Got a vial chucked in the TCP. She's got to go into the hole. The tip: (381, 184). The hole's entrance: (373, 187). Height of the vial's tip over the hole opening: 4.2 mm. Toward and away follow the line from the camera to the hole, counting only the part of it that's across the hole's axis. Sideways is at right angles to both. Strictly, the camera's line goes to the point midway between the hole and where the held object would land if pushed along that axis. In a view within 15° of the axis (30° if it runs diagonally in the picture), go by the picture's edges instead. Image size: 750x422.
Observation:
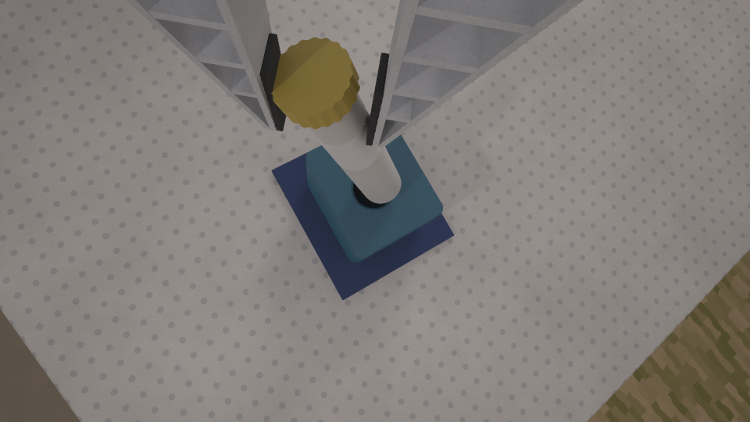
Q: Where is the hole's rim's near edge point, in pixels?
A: (363, 204)

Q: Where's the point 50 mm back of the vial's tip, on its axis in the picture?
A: (355, 145)

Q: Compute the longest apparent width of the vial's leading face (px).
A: 36 px

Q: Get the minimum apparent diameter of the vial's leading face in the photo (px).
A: 33 px

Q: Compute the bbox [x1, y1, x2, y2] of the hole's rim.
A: [353, 168, 393, 207]

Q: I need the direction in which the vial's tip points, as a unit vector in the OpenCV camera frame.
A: [0.22, 0.24, 0.94]

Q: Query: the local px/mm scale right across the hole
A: 2.0

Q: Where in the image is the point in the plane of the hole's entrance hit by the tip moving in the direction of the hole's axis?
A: (380, 187)

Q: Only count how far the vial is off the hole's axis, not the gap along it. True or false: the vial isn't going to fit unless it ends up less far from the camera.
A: True

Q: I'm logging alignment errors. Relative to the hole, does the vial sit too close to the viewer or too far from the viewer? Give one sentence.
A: It sits too far from the viewer.

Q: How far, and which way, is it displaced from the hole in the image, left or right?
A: 3 mm right

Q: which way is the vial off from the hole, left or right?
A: right

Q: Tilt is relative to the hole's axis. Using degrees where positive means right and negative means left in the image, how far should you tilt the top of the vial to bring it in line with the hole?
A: 19.5°

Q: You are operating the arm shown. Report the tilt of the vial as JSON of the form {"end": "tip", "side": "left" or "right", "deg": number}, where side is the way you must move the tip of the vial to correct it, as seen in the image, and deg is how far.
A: {"end": "tip", "side": "left", "deg": 19.5}
